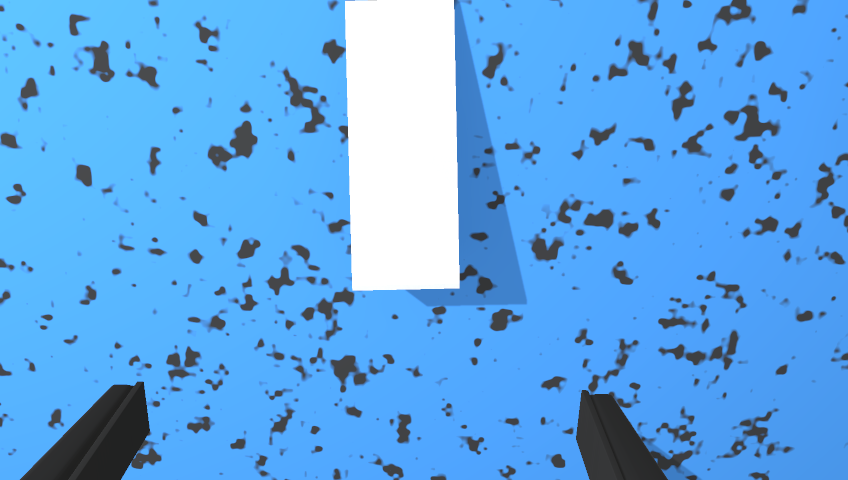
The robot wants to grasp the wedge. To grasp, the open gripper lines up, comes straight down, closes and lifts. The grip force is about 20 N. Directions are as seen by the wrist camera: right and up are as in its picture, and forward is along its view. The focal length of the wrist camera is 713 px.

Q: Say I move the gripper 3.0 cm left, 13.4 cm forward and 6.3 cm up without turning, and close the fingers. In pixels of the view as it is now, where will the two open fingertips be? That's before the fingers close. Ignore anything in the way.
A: (202, 169) and (429, 174)

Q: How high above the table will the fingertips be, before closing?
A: 1.5 cm

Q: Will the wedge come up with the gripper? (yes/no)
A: no
